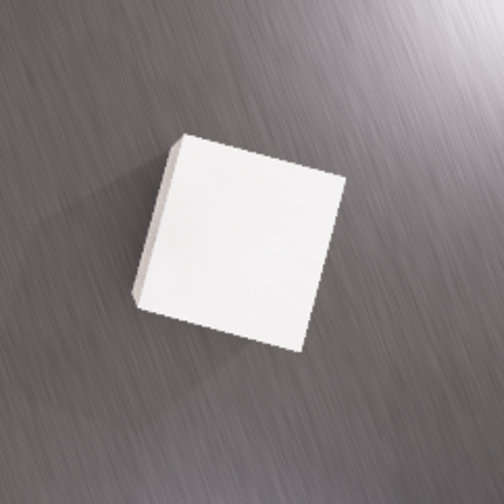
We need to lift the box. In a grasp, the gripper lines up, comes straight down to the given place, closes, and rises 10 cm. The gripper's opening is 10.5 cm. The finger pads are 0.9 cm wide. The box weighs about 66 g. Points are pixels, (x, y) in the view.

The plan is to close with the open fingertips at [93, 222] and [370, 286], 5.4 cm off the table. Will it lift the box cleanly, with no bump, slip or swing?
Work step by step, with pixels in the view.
Way in: clear.
The fingers overlap it by 1.7 cm from their tips.
Width at the pads: 5.9 cm
Once gripped, the pads press on it head-on.
Weight: about 66 g
Center of mass: [229, 240], 0.5 cm horizontally from the middle of where it's gripped
The pads can hold that.
Answer: Yes
